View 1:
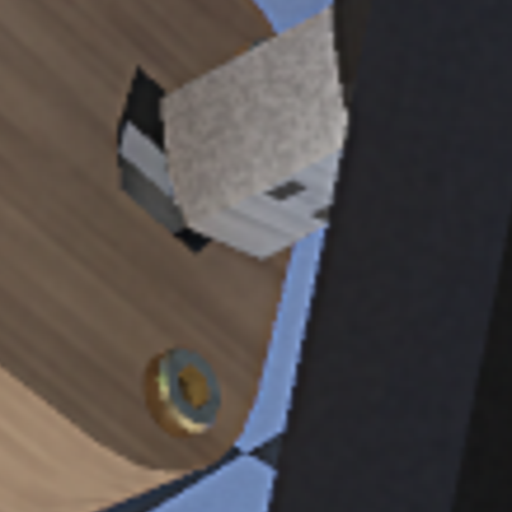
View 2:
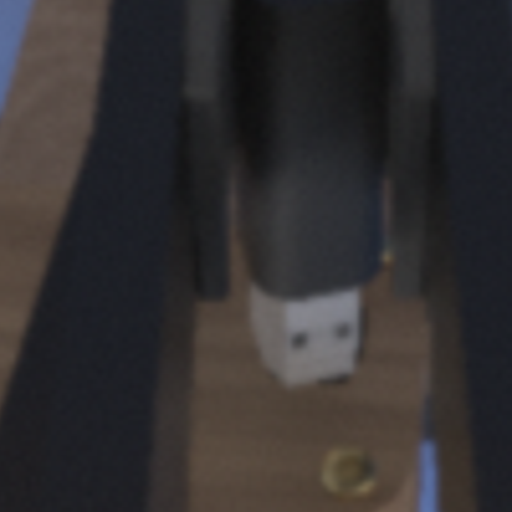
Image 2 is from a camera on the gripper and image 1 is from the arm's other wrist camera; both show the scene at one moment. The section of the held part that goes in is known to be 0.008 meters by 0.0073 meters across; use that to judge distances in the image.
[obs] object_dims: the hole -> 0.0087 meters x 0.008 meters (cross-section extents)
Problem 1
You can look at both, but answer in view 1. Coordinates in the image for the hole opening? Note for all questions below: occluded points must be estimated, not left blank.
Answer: (175, 166)
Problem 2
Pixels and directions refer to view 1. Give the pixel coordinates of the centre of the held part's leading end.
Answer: (215, 184)
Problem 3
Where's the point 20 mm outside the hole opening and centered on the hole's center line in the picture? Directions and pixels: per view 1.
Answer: (469, 27)
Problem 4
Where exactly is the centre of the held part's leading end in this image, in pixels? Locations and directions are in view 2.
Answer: (309, 347)
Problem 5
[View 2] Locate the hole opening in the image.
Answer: (313, 342)
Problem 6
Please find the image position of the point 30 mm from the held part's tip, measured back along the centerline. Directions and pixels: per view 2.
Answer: (310, 81)
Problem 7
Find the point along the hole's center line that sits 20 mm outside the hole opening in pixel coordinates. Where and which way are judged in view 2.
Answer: (312, 191)
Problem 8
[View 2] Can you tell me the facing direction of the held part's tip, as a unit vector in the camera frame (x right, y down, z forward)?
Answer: [-0.02, 0.78, 0.63]
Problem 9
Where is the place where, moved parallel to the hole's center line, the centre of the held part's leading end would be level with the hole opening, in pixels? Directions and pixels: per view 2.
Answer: (309, 373)
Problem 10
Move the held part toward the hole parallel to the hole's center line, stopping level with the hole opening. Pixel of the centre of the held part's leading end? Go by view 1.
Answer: (161, 209)
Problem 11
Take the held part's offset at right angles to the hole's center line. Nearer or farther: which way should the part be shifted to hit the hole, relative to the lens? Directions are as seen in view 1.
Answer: Farther
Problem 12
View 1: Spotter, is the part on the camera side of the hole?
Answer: Yes
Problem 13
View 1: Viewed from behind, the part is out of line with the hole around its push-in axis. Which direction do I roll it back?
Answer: Clockwise
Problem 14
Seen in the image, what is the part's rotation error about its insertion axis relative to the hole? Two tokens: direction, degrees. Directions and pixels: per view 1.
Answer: anticlockwise 20.3
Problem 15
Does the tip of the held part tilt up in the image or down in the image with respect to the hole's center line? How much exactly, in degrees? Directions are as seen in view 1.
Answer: Down, 2.4°
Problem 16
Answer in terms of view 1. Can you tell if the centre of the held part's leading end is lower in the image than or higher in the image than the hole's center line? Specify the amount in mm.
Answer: Lower, 1.8 mm
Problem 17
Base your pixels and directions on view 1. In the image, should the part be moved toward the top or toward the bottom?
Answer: Top
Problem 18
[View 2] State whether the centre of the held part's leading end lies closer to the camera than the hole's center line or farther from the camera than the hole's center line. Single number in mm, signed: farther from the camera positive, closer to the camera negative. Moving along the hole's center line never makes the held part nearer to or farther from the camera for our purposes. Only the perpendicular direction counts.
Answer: -3.2
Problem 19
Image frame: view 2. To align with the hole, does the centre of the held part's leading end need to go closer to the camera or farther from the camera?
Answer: Farther
